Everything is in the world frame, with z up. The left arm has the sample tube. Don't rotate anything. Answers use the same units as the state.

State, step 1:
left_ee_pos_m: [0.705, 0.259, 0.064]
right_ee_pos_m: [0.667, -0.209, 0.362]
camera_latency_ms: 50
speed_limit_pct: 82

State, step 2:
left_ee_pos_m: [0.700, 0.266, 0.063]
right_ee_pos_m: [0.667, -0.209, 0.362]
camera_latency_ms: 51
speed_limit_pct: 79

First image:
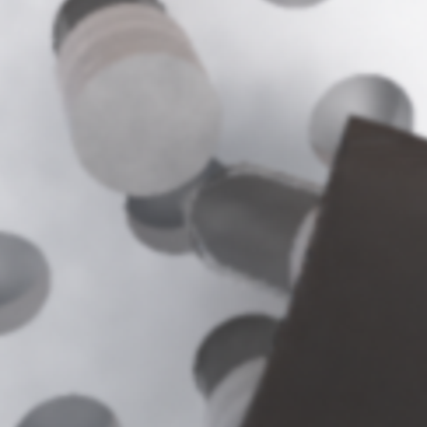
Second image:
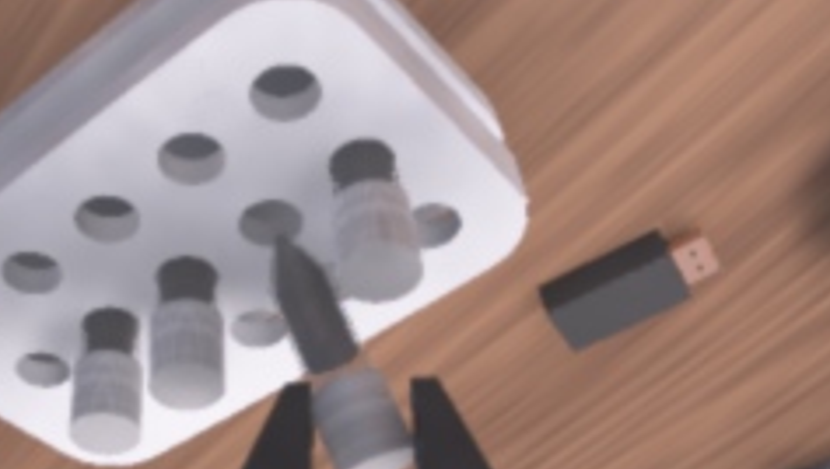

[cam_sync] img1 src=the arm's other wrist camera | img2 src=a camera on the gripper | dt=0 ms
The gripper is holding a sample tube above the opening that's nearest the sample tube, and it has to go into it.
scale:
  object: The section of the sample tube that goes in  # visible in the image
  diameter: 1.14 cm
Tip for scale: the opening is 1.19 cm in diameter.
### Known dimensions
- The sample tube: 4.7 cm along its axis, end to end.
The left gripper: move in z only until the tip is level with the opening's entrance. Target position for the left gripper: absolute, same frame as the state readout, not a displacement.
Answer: [0.700, 0.266, 0.060]

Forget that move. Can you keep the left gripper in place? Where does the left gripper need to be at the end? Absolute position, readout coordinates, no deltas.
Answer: [0.700, 0.266, 0.063]

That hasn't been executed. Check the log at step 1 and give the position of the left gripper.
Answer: [0.705, 0.259, 0.064]
